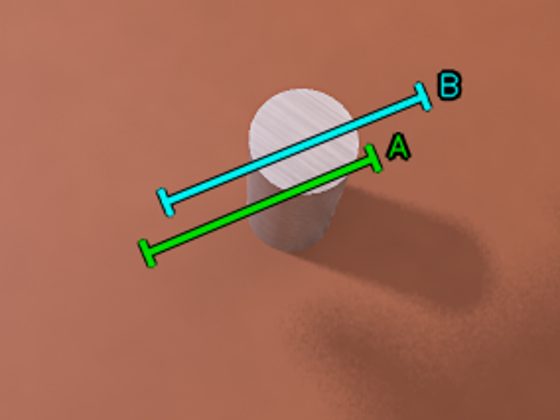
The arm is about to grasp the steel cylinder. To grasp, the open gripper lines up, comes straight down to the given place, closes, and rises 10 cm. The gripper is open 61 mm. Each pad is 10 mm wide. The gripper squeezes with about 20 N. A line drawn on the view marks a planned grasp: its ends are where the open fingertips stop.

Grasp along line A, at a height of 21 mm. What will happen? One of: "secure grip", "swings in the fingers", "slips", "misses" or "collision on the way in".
secure grip
